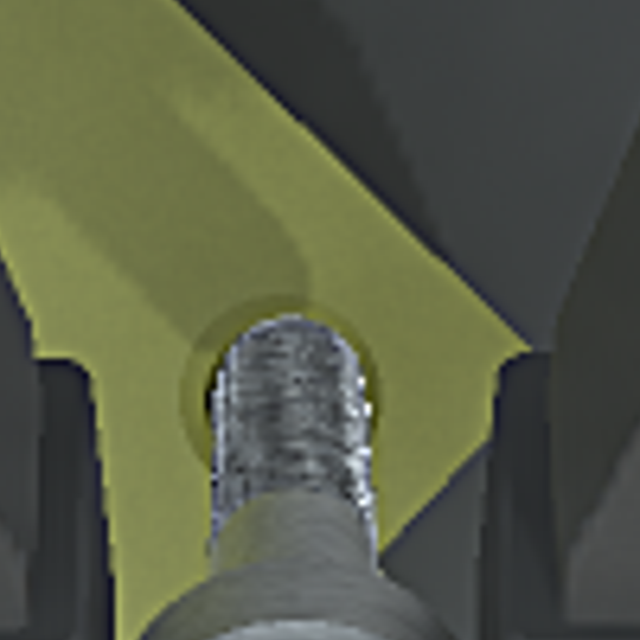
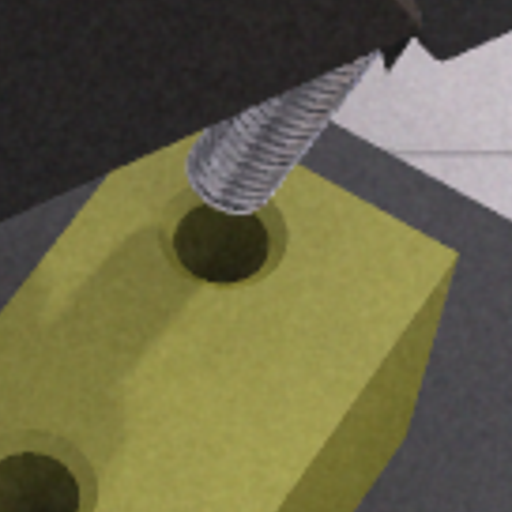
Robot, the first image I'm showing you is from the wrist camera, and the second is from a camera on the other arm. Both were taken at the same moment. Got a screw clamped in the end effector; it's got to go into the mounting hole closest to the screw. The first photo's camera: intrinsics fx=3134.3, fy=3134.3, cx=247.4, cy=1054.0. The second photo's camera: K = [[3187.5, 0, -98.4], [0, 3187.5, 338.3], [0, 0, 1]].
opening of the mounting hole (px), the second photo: [222, 233]
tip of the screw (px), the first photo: [290, 386]
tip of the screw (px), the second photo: [226, 178]
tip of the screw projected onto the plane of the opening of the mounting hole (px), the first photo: [290, 392]
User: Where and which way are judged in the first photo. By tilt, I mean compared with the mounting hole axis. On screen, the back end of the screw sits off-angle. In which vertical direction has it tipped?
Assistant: Down
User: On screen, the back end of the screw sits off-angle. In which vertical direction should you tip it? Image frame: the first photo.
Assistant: Up
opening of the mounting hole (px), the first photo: [280, 398]
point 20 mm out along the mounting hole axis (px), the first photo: [280, 386]
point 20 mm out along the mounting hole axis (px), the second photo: [239, 131]
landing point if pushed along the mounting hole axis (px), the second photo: [218, 228]
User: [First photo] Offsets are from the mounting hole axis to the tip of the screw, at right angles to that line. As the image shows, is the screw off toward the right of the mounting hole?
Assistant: Yes
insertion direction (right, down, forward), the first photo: [0.01, -0.17, 0.99]
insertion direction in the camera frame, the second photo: [0.00, 0.50, 0.87]
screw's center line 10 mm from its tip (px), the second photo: [266, 125]
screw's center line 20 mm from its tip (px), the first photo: [292, 487]
